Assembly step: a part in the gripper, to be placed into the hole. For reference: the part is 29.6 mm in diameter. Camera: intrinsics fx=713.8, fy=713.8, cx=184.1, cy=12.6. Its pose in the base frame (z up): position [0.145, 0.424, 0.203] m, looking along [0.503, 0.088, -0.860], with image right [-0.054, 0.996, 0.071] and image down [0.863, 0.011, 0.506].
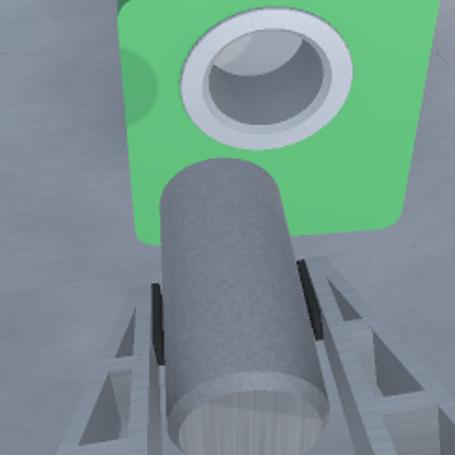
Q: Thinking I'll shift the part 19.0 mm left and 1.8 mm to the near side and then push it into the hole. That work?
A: Not yet. That move goes the wrong way. Shift the part 19.0 mm right and 1.8 mm to the near side. Then guide it straight in.

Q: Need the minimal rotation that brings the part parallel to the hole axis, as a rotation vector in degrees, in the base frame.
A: [-1, 0, 0]

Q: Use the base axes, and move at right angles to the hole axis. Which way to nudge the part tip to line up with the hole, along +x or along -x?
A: -x

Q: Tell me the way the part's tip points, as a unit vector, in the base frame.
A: [0.00, 0.02, -1.00]
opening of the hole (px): [267, 84]
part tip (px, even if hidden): [219, 197]
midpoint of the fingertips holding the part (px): [229, 284]
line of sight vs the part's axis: 45°

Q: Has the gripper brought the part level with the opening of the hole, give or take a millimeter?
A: no
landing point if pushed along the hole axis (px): [204, 102]
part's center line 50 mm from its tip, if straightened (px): [249, 392]
